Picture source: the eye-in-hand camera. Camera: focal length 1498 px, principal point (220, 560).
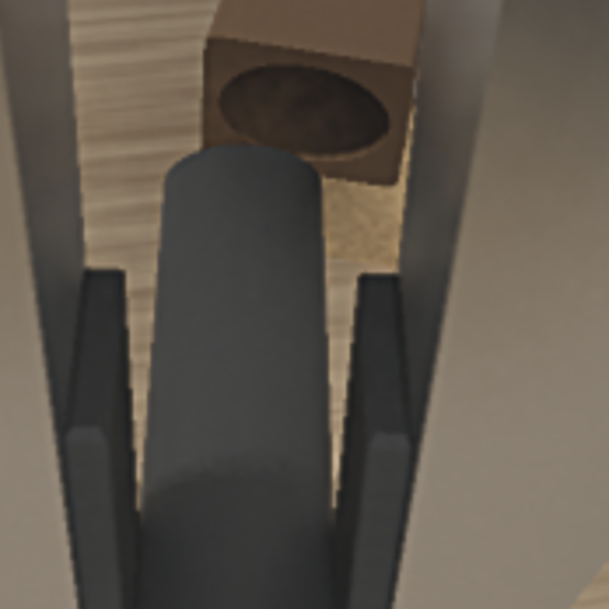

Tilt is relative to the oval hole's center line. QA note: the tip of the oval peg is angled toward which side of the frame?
Left

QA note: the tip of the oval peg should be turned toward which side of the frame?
Right

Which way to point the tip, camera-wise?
Toward the camera.

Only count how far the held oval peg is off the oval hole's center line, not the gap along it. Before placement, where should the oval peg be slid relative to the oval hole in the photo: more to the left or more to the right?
It should be slid more to the right.

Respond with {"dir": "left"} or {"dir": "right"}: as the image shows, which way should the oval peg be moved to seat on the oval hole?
{"dir": "right"}

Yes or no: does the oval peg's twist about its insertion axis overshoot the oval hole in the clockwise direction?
No

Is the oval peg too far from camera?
Yes

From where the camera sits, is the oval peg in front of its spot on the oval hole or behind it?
behind
